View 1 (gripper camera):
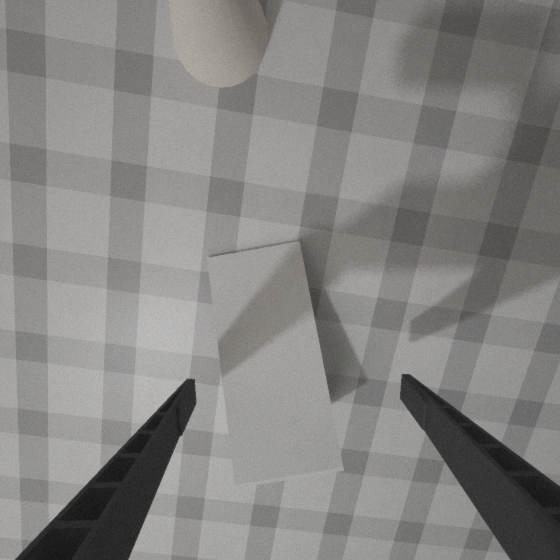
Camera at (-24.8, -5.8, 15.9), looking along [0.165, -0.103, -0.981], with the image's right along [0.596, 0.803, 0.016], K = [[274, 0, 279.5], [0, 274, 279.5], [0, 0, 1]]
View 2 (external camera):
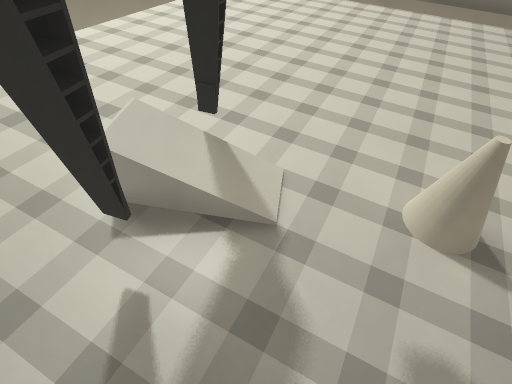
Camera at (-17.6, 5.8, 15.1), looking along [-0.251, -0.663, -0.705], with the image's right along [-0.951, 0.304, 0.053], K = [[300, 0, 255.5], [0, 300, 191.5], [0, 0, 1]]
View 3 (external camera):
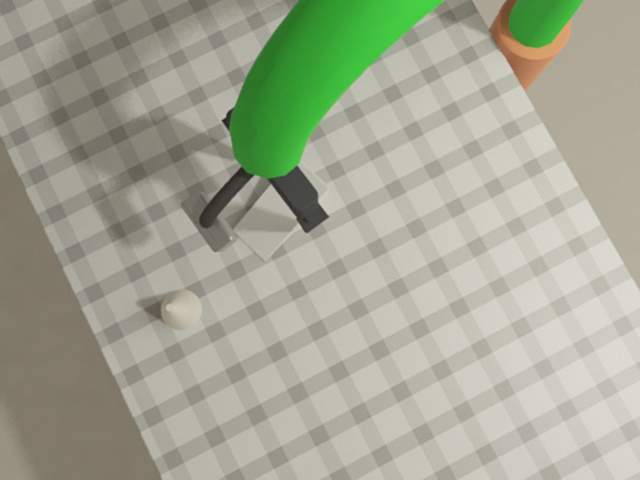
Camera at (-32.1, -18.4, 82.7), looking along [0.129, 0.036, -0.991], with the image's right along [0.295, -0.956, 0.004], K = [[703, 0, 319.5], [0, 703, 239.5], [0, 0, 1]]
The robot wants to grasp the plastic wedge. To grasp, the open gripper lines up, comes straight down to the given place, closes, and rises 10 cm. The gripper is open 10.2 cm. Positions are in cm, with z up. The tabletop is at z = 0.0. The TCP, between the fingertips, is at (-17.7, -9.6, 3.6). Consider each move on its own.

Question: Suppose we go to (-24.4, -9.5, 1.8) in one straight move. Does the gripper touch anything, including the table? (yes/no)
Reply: no

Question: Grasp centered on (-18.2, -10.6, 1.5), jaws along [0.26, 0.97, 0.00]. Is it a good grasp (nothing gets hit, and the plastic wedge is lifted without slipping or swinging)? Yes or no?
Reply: Yes

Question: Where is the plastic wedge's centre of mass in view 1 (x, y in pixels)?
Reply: (275, 374)
